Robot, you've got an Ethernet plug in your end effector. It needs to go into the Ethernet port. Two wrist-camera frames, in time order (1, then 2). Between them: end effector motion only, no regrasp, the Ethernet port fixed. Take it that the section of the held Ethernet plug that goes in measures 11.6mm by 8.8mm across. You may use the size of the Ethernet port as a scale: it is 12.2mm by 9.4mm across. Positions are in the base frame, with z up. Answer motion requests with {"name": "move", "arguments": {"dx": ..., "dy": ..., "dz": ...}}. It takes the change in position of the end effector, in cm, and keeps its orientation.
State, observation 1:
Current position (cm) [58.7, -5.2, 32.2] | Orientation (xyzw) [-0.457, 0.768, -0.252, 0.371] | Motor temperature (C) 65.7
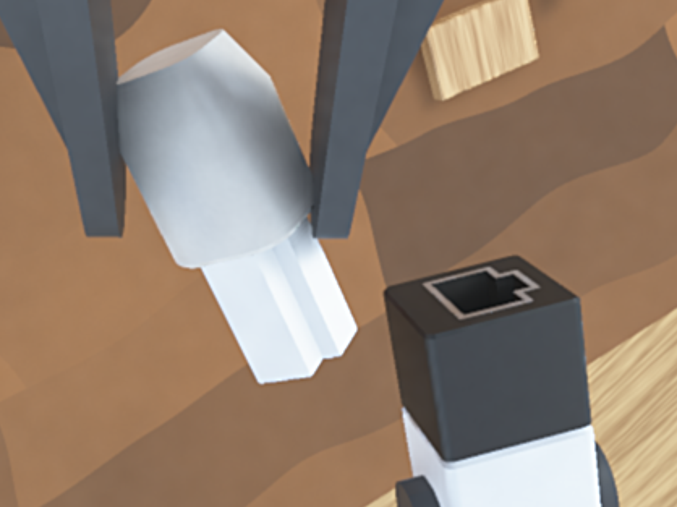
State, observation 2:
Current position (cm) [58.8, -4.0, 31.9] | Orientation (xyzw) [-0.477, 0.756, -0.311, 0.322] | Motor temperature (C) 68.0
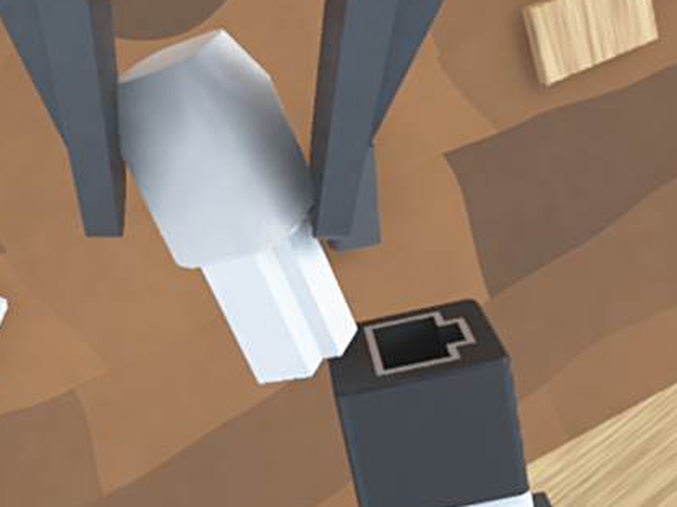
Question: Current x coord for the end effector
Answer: 58.8 cm
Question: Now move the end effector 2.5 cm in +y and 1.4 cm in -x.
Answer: {"name": "move", "arguments": {"dx": -1.4, "dy": 2.5, "dz": 0.0}}
